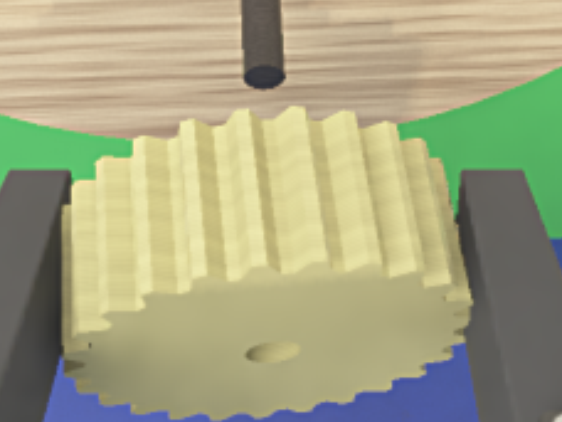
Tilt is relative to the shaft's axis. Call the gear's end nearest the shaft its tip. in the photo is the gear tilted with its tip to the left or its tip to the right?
left
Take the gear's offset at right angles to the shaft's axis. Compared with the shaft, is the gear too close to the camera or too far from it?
Too far
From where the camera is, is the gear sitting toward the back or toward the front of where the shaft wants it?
back
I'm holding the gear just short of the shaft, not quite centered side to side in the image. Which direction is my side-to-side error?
Leftward.
